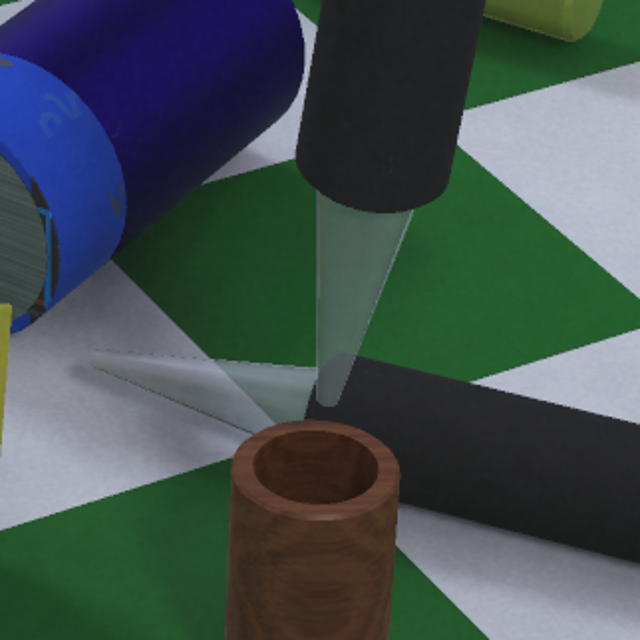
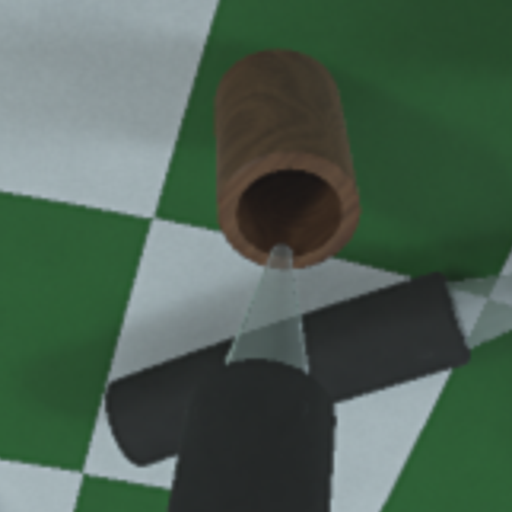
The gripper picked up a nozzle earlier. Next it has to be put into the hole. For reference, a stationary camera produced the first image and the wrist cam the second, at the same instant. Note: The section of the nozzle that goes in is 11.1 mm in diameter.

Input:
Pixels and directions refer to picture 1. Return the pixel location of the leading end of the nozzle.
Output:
(327, 400)
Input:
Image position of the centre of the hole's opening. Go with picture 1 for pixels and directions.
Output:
(315, 466)
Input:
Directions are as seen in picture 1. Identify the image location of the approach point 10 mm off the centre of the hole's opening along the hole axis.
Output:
(319, 390)
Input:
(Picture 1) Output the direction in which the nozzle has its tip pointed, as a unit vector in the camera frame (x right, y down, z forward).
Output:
[-0.12, 0.80, 0.58]
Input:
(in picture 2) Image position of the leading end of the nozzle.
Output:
(281, 251)
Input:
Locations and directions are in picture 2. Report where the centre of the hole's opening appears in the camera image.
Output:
(289, 213)
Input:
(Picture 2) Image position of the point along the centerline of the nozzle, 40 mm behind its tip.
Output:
(253, 476)
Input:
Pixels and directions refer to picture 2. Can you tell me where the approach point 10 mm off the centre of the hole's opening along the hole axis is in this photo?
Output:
(293, 255)
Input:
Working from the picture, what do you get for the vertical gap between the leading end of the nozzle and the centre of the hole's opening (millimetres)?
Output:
9.6 mm
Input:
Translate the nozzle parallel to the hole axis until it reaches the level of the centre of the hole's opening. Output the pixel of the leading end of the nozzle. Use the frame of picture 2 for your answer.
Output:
(277, 211)
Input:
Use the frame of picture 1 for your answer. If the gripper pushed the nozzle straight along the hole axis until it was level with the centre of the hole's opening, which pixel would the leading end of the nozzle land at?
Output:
(323, 473)
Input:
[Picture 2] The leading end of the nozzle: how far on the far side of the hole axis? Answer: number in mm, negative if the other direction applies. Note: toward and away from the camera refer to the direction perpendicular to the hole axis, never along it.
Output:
-0.5
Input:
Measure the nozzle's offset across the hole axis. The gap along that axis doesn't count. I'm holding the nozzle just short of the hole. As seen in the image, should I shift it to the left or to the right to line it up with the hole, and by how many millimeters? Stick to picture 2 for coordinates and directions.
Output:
To the right, 1.4 mm
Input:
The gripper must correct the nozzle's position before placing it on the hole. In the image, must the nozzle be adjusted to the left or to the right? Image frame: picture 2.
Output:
To the right
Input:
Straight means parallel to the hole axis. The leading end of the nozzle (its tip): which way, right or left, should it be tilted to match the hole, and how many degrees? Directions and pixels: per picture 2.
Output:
Left, 7°
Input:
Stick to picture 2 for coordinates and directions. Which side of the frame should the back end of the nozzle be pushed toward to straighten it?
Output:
Right
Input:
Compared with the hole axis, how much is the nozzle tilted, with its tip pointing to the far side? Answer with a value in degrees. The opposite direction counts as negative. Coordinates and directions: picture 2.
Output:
-1
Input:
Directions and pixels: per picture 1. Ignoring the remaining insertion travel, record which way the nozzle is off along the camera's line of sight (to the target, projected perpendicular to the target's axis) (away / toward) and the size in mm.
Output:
Toward, 1.2 mm
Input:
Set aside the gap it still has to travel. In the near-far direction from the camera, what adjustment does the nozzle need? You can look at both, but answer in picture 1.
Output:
Move it farther from the camera.
